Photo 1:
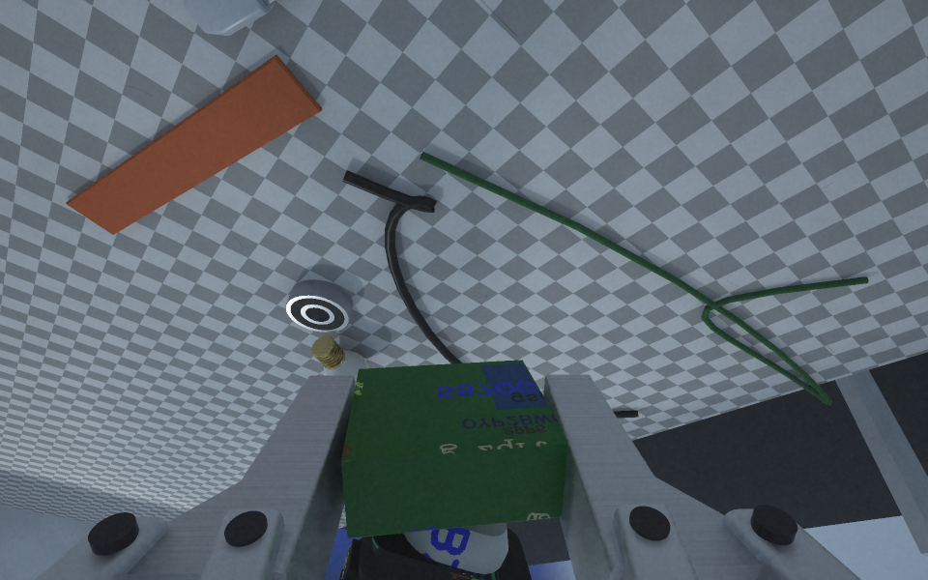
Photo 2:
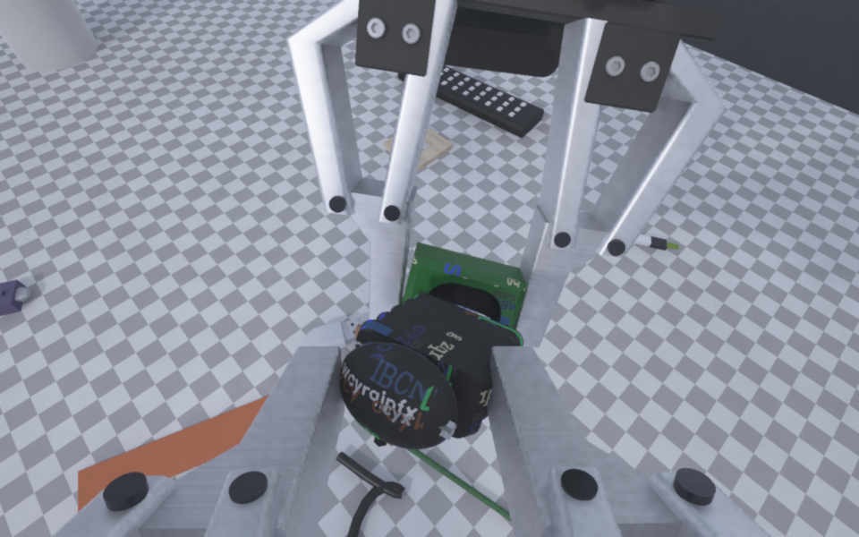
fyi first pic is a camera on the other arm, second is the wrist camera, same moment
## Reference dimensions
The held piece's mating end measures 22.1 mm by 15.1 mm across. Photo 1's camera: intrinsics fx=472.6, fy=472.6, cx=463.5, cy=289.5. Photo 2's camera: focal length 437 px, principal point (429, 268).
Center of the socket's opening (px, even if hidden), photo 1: (454, 483)
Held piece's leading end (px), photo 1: (467, 508)
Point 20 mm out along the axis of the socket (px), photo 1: (455, 568)
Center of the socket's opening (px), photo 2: (462, 311)
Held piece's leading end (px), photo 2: (469, 329)
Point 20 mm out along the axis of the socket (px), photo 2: (464, 344)
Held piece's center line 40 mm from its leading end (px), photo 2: (402, 388)
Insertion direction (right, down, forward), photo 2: [0.04, -0.35, 0.94]
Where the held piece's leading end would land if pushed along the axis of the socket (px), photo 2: (468, 318)
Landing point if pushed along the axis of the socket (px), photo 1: (467, 476)

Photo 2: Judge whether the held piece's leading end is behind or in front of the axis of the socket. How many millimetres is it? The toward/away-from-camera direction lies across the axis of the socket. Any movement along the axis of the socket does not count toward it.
Behind, 3 mm

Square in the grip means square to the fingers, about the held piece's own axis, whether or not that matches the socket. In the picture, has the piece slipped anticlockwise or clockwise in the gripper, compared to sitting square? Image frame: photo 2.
clockwise

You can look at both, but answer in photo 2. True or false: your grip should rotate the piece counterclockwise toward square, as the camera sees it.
True

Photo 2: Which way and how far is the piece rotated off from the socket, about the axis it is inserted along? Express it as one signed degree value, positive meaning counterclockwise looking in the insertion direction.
+2°

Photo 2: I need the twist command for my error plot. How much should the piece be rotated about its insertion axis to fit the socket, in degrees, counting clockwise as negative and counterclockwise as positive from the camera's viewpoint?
-2°

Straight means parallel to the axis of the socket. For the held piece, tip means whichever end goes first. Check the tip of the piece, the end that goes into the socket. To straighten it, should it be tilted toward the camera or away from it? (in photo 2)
Toward the camera

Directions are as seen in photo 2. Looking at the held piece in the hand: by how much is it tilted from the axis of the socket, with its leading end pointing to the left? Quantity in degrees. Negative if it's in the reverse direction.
-22

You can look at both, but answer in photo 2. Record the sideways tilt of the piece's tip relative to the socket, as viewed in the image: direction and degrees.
Right, 22°

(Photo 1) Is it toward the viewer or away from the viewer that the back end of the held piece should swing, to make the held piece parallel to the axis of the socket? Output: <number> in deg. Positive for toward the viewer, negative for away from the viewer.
-5
